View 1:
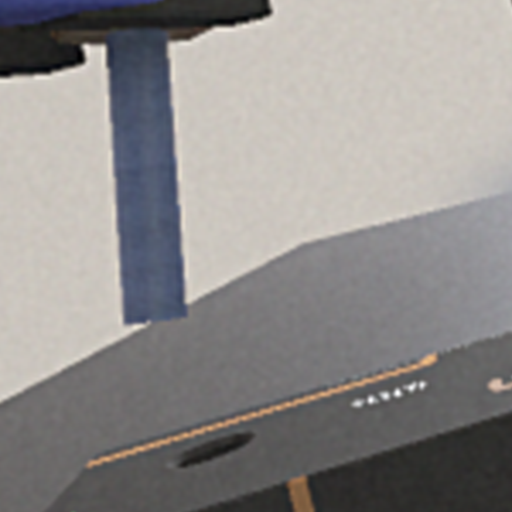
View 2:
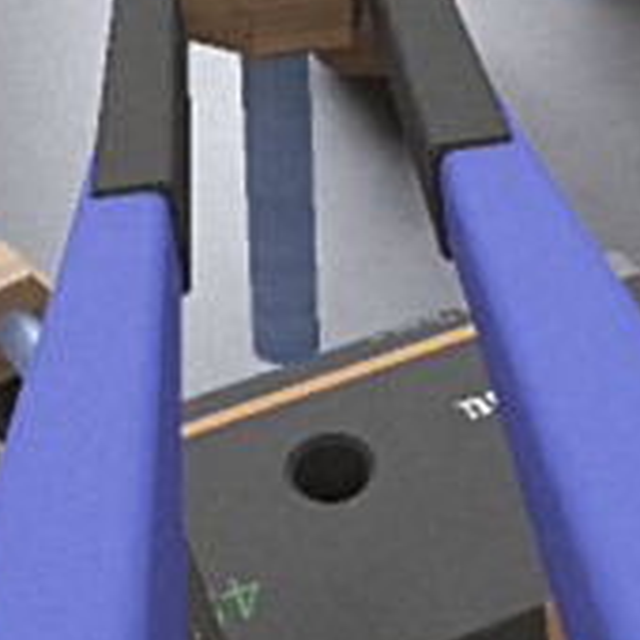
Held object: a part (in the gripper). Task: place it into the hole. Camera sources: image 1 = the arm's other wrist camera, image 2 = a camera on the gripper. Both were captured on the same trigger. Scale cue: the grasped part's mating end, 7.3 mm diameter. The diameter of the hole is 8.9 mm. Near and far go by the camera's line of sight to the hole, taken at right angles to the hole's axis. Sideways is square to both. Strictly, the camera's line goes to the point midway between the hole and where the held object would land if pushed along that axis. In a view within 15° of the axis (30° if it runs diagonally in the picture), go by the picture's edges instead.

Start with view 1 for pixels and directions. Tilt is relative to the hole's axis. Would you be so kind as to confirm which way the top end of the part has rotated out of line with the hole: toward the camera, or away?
Away
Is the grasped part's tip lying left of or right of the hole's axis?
left
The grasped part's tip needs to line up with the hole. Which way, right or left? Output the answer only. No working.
right
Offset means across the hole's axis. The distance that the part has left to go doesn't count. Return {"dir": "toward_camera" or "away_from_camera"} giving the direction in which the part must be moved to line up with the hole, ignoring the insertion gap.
{"dir": "toward_camera"}
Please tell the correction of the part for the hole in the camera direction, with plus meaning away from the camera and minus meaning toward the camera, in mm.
-1 mm
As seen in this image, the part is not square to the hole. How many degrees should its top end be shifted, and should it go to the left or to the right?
10 degrees, to the left
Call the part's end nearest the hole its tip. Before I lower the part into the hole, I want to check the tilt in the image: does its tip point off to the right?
No
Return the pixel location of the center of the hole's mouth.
(211, 449)
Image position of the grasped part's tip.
(155, 321)
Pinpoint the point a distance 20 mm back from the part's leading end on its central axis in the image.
(144, 158)
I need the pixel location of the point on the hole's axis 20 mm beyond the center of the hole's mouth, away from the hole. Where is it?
(171, 292)
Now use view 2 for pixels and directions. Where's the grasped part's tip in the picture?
(285, 347)
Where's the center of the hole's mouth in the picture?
(330, 467)
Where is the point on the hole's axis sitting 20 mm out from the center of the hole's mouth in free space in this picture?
(308, 320)
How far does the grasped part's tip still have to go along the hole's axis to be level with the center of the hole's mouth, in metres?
0.017 m
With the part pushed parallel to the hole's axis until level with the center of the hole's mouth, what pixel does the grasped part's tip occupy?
(305, 471)
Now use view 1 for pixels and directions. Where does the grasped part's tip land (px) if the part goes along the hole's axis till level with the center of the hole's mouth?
(189, 455)
